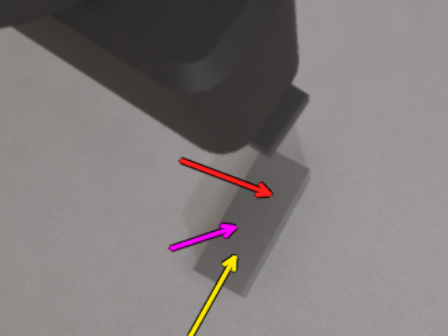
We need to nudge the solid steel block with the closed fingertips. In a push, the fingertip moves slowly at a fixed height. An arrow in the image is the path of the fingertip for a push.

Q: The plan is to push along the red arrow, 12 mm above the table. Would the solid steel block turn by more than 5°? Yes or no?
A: Yes
